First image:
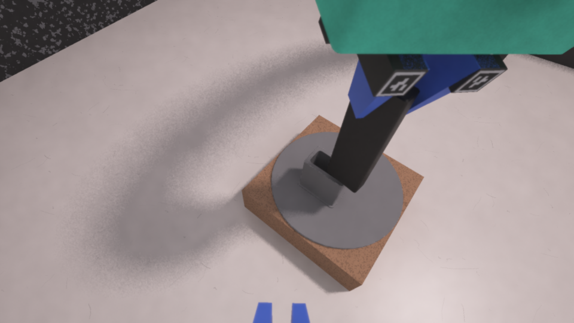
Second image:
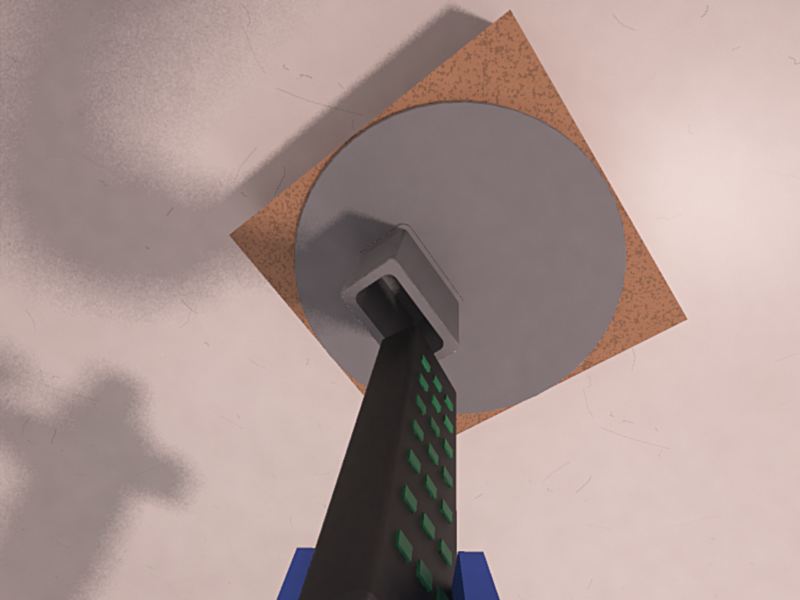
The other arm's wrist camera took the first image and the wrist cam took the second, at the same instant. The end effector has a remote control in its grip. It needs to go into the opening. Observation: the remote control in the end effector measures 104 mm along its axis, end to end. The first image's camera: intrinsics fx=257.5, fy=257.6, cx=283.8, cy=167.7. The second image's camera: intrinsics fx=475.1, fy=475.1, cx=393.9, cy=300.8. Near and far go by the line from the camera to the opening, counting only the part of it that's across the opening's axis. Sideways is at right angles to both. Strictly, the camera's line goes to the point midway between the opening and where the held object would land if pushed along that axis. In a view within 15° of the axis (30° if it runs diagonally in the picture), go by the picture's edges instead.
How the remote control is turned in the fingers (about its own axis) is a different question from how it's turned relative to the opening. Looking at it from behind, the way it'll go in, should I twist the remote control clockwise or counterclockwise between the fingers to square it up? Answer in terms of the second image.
clockwise
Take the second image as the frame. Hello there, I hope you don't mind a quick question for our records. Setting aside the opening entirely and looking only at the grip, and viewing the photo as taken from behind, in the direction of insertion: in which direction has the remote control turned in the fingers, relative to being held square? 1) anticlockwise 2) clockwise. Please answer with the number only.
1
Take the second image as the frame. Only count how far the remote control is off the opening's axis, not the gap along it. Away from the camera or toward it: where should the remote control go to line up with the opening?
Toward it
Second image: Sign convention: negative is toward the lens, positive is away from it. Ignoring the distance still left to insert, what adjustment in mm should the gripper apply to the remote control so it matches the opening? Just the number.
-16
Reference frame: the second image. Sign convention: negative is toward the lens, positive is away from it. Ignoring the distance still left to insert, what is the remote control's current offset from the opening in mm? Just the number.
16
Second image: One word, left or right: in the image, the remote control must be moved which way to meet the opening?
left
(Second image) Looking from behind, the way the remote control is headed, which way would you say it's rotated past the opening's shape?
Clockwise.
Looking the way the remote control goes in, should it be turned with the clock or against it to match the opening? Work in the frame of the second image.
Against it
